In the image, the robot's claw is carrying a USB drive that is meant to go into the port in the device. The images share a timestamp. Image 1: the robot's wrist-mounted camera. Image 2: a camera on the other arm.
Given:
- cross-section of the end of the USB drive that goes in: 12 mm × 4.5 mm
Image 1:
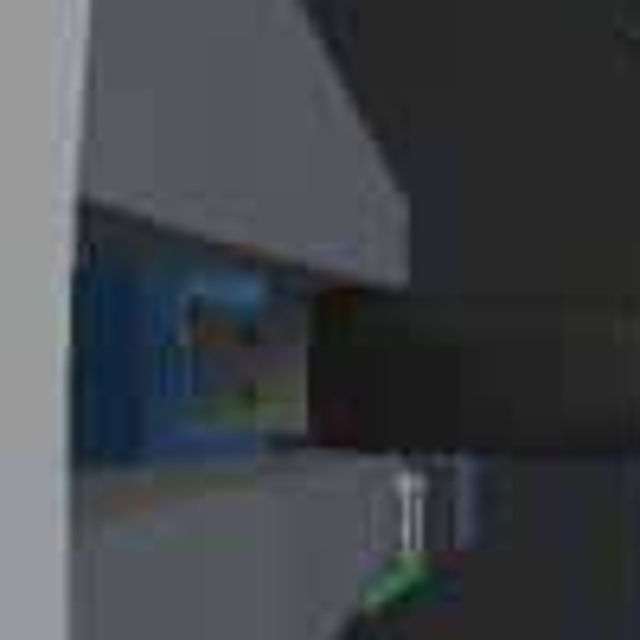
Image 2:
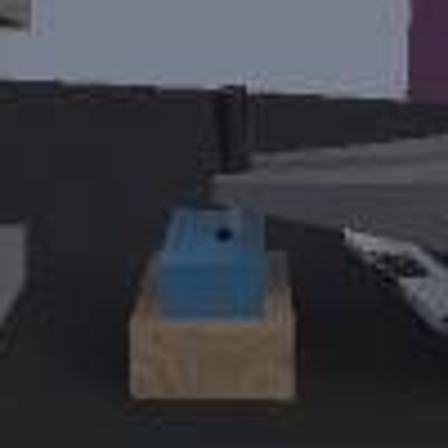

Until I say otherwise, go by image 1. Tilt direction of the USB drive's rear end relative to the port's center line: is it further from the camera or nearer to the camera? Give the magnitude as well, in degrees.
further, 5°
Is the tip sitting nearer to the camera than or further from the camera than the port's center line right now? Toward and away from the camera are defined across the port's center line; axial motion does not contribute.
nearer
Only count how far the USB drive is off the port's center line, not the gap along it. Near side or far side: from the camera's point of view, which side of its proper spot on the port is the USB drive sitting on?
Near side
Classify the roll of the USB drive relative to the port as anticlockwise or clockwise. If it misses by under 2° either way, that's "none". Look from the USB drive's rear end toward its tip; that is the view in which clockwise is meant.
clockwise
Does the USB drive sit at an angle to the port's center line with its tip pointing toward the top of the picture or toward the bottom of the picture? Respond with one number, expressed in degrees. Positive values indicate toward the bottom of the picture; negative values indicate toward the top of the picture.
0
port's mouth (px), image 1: (198, 360)
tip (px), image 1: (200, 367)
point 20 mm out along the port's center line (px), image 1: (389, 365)
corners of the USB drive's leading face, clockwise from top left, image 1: (194, 302), (209, 304), (207, 430), (191, 431)
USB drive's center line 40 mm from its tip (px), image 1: (618, 375)
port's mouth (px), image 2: (224, 235)
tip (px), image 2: (241, 227)
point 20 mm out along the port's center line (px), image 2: (224, 173)
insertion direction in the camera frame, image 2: [-0.01, 0.97, 0.24]
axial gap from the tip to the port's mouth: 2.7 mm
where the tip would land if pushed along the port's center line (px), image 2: (240, 235)
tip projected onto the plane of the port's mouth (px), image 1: (175, 366)
